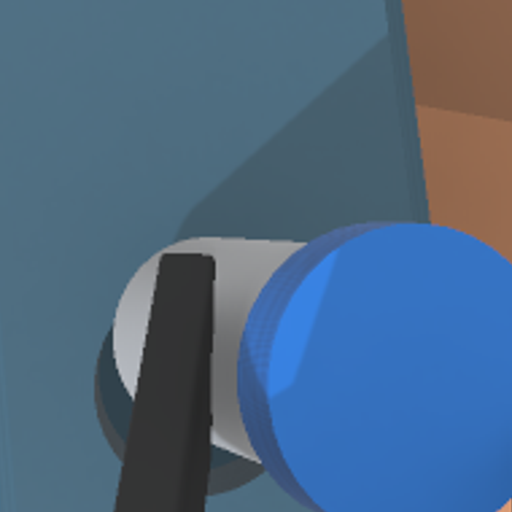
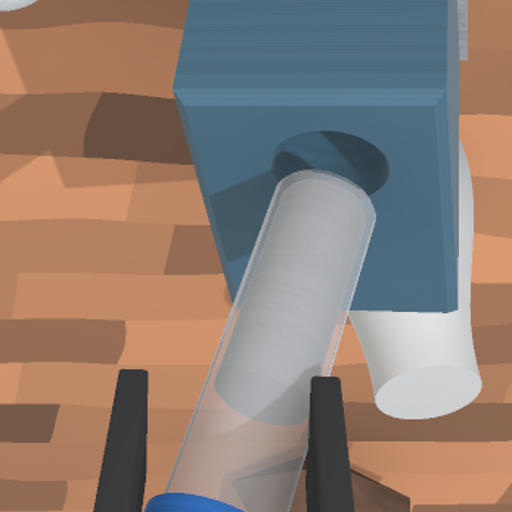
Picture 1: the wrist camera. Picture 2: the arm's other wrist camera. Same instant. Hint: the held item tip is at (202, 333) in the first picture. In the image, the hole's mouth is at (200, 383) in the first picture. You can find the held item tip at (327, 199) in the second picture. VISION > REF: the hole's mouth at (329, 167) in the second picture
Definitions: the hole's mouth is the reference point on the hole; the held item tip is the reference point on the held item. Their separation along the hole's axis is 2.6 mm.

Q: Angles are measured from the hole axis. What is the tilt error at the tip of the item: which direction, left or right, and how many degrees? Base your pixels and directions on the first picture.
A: Left, 11°

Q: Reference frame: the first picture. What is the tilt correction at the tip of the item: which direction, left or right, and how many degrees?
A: Right, 11°

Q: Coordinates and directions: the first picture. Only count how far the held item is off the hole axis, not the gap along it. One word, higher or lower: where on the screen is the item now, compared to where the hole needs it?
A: higher

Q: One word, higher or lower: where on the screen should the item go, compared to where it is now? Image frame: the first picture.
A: lower

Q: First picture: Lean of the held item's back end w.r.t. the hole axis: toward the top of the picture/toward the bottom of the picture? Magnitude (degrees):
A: 1 degree down

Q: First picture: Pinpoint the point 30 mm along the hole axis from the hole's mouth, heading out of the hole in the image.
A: (211, 405)

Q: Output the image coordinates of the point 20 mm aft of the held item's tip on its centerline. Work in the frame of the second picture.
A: (284, 328)

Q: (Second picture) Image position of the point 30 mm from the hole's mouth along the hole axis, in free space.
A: (311, 377)

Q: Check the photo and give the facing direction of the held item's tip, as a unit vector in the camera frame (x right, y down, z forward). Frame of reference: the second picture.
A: [0.30, -0.68, 0.67]

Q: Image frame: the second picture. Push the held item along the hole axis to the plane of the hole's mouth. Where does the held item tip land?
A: (328, 183)

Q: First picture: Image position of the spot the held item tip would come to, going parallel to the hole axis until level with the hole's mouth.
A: (201, 332)

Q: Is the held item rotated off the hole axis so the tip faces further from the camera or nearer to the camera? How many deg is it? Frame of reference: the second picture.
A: 1 degree further

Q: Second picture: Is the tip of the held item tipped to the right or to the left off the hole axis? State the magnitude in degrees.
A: 11 degrees right

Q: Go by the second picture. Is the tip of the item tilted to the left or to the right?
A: The tip is tilted to the right.
